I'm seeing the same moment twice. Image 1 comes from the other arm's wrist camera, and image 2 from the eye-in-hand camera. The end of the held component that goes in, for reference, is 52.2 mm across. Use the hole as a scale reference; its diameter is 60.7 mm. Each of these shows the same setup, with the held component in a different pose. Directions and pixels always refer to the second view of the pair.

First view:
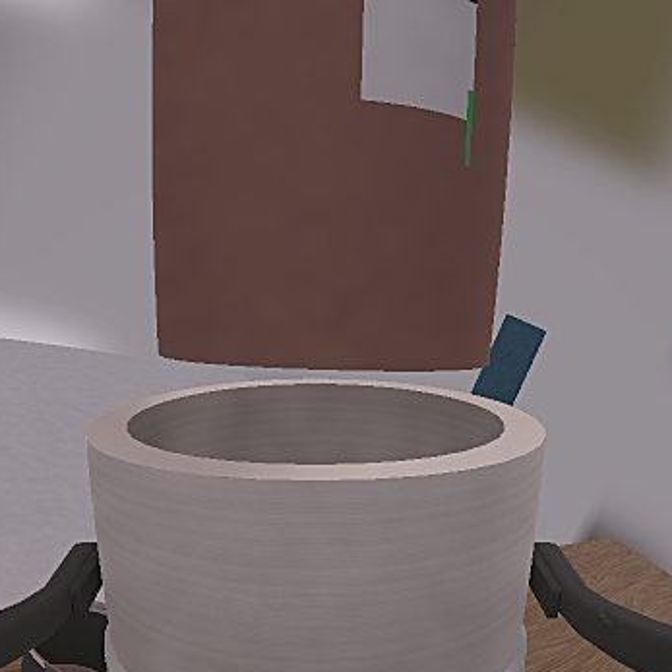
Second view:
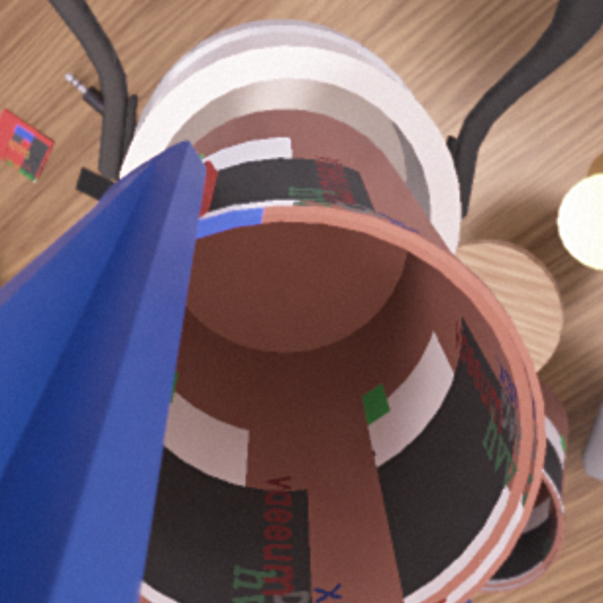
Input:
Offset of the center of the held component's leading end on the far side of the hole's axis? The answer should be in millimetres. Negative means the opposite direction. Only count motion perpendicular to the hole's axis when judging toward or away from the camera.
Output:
0.3
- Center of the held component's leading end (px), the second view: (284, 236)

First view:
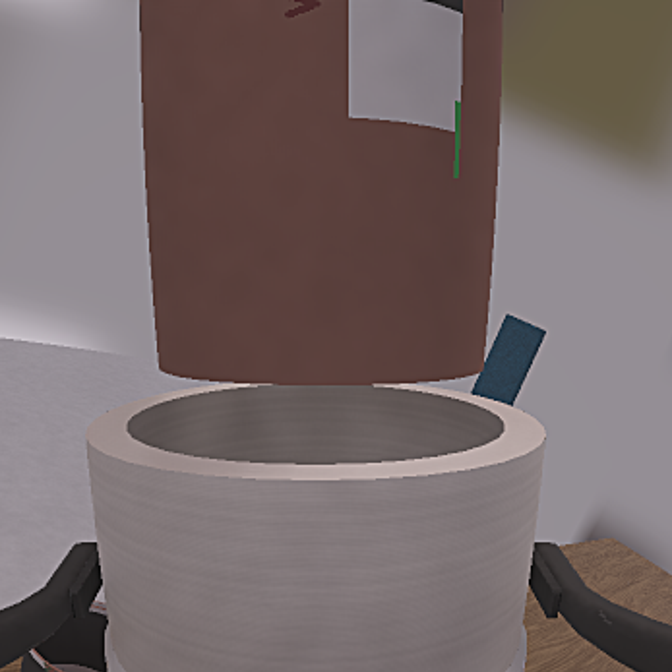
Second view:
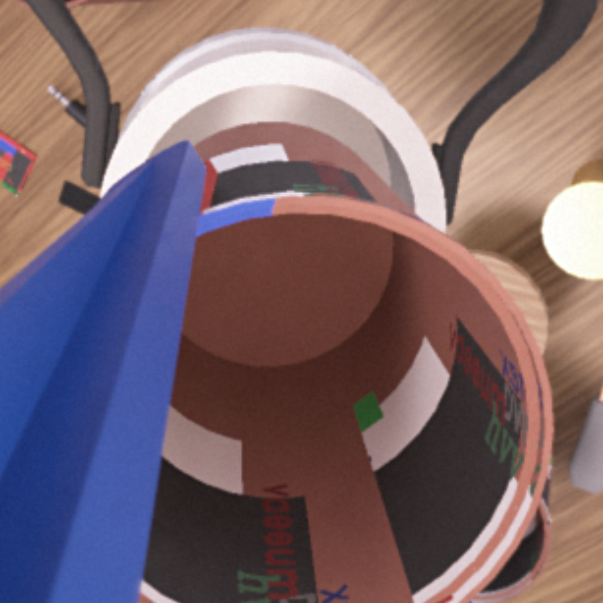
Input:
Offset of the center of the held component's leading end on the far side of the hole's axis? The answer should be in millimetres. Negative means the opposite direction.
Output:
2.0
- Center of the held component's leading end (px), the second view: (269, 248)

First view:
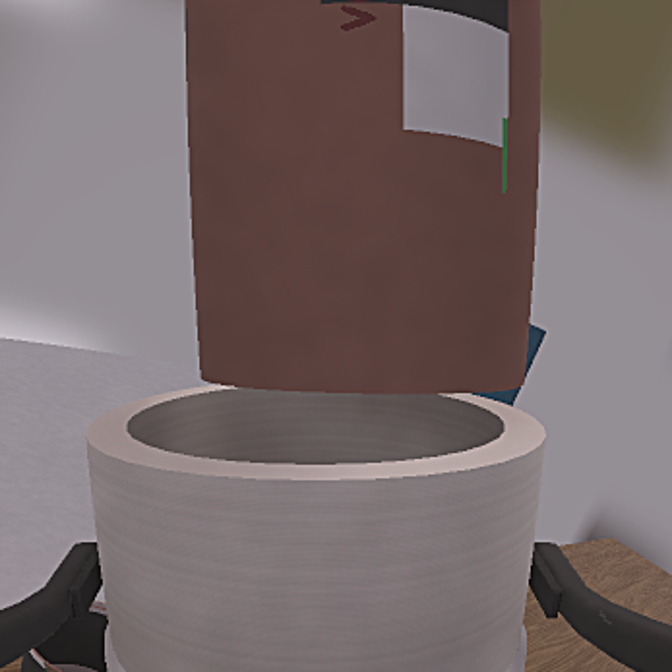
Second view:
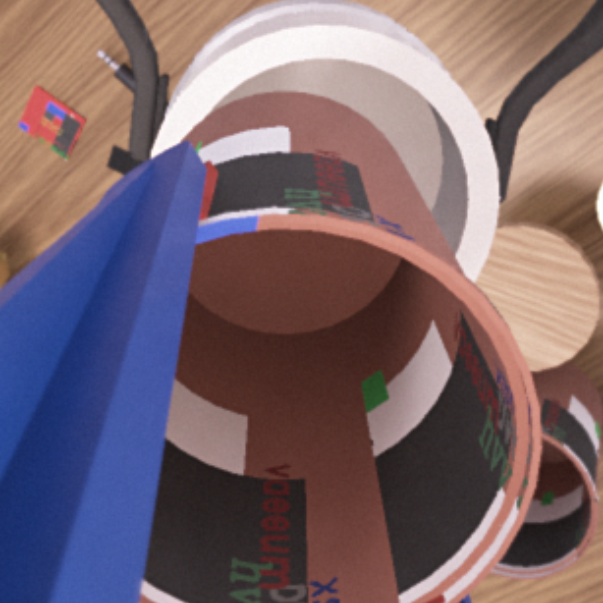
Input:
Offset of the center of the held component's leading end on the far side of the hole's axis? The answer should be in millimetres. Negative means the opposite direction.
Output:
0.5
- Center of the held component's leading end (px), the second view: (284, 218)

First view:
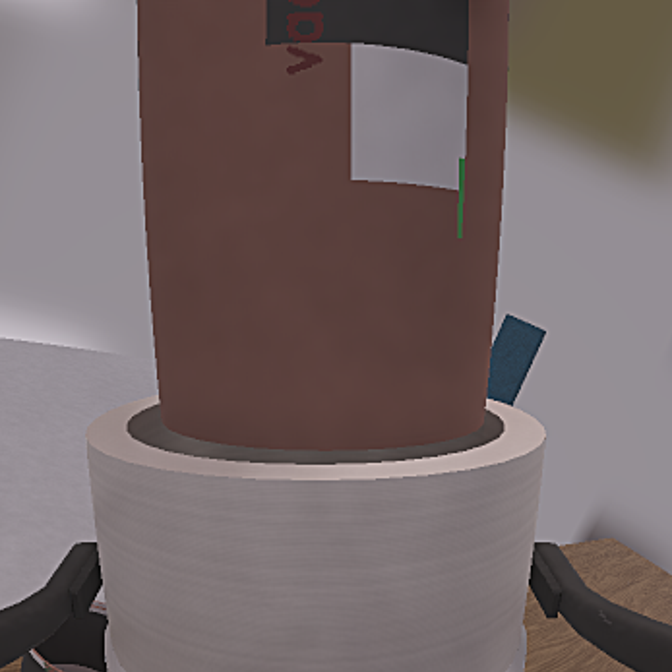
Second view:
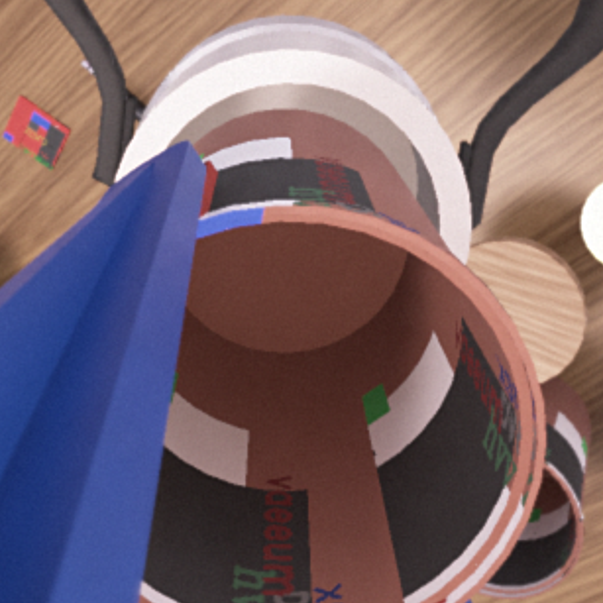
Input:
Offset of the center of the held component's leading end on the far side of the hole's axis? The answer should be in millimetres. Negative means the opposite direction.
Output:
0.8
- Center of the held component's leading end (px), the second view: (284, 236)

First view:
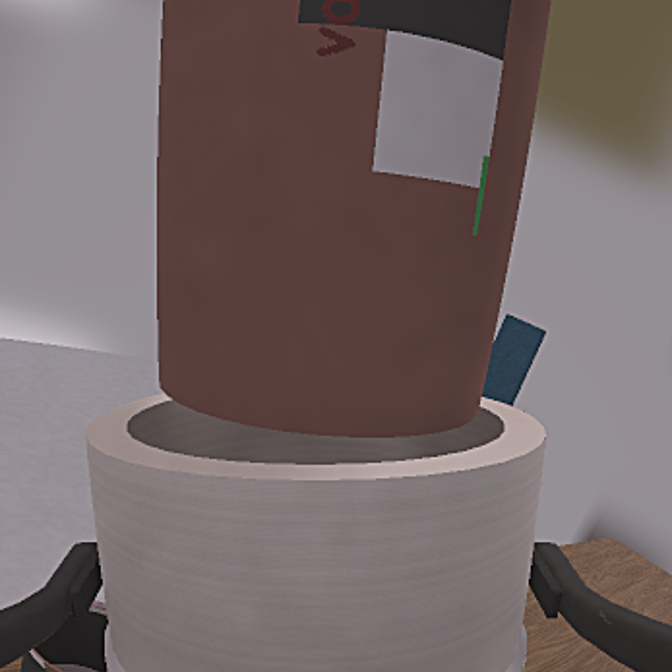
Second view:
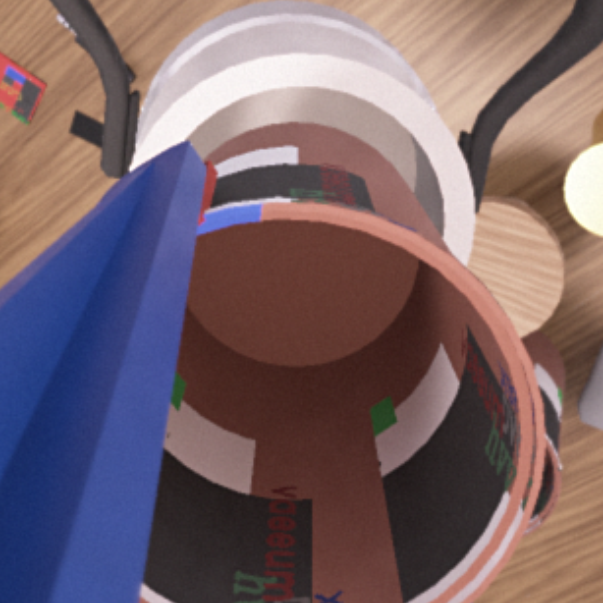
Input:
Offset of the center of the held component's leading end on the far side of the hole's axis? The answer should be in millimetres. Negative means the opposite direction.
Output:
2.3
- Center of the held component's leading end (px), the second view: (295, 249)
